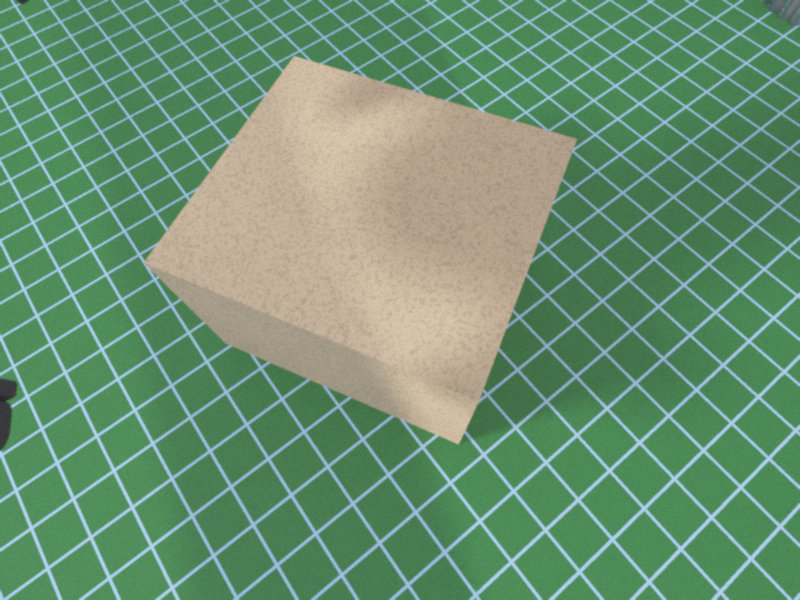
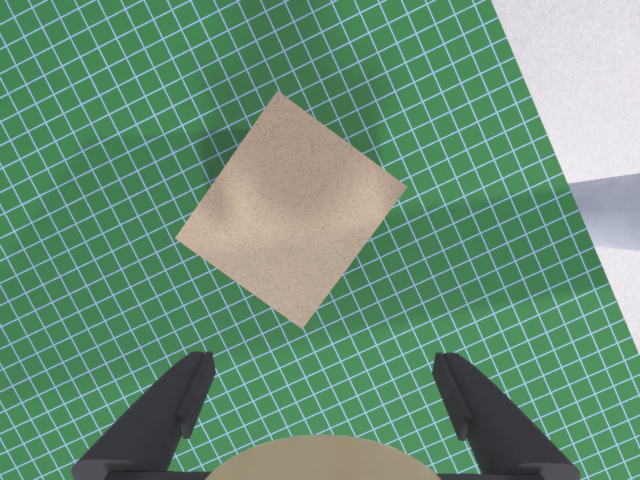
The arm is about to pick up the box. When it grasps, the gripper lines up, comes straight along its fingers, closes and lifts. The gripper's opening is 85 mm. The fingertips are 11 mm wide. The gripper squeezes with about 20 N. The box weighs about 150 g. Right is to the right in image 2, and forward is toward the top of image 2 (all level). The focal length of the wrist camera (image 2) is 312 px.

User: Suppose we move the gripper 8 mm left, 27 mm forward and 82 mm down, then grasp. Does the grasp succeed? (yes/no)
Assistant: no

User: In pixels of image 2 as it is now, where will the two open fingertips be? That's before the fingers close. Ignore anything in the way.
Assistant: [245, 263] and [376, 263]

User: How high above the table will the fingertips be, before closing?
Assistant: 42 mm
